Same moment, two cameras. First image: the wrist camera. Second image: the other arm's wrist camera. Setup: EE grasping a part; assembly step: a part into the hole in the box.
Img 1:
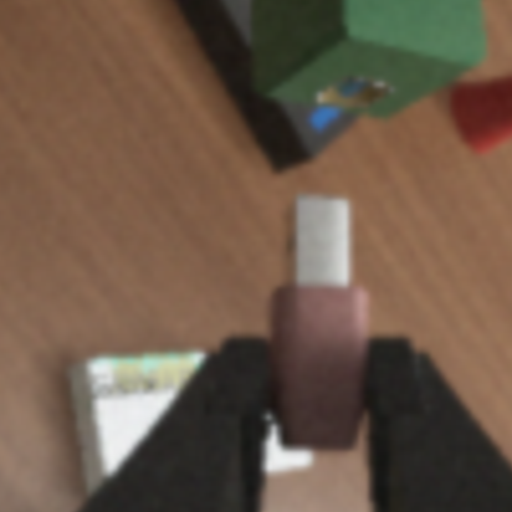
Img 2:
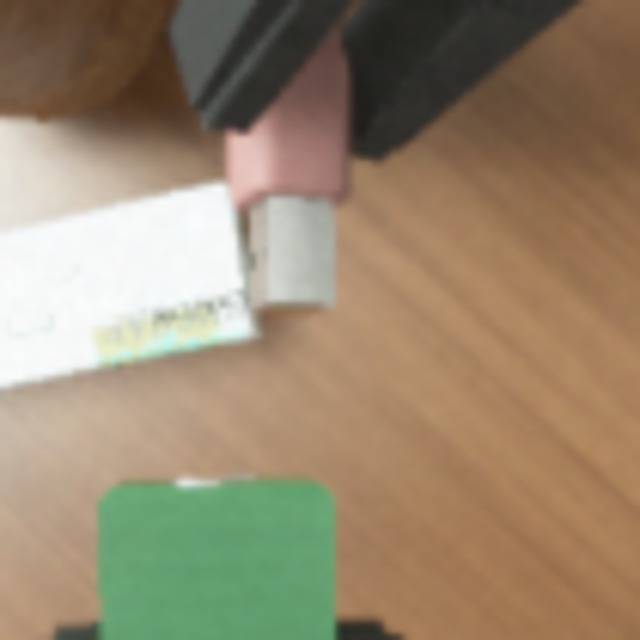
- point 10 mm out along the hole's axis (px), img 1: [359, 157]
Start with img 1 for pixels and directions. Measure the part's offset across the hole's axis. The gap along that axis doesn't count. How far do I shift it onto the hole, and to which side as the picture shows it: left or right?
6 mm to the right
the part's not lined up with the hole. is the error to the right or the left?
to the left
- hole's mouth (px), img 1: [355, 93]
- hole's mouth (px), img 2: [212, 480]
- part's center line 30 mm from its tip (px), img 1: [316, 426]
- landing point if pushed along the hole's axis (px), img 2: [291, 479]
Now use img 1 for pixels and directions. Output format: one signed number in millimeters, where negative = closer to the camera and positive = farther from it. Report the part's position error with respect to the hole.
-6
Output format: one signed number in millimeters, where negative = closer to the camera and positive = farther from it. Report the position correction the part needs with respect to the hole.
6
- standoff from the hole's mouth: 1.9 cm
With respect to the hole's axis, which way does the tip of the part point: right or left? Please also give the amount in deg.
right, 4 deg
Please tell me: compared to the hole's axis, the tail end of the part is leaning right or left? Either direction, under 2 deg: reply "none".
left
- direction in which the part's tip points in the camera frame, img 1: [-0.01, -0.99, 0.16]
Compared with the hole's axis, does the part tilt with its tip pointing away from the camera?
no
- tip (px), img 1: [317, 203]
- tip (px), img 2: [289, 310]
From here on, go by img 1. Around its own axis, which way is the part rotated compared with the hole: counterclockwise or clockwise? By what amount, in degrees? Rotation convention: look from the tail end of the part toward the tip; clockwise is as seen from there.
Unclear from this view: probably between 6 deg counterclockwise and 42 deg counterclockwise. I'd look again from closer, or from another side.
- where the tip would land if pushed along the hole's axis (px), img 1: [310, 77]
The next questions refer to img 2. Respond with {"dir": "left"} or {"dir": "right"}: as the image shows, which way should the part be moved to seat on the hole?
{"dir": "left"}
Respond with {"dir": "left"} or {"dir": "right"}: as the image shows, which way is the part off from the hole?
{"dir": "right"}
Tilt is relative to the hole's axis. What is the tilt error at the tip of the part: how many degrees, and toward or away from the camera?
6° toward the camera
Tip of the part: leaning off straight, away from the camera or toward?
Toward
